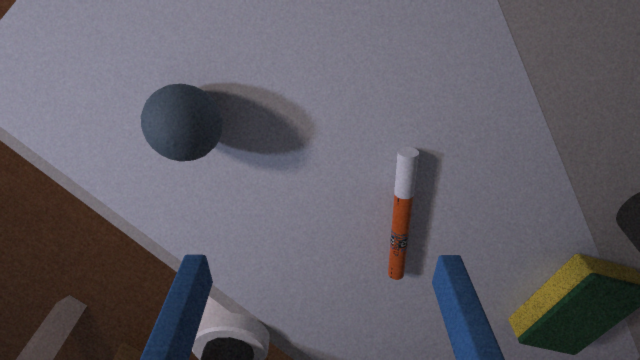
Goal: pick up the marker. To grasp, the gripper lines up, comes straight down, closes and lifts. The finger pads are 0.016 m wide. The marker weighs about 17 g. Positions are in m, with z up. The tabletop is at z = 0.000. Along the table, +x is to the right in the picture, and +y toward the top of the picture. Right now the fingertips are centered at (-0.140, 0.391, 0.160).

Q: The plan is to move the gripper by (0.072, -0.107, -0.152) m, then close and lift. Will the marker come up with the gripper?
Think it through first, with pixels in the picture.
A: Open fingertips: (355, 220) and (449, 220)
Their height above the table: 0.008 m
Way in: clear.
The fingers overlap it by 0.008 m from their tips.
Width at the pads: 0.016 m
Once gripped, the pads press on it about 5° from head-on.
Weight: about 17 g
Center of mass: (401, 220), 0.001 m horizontally from the middle of where it's gripped
The pads can hold that.
Answer: Yes.

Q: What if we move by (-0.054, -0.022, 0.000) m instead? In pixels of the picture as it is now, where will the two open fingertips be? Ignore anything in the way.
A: (88, 306) and (293, 306)

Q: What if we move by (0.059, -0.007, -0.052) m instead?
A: (356, 200) and (523, 200)

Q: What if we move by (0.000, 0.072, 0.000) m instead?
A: (162, 80) and (484, 80)

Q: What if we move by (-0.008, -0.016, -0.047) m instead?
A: (223, 218) and (389, 218)
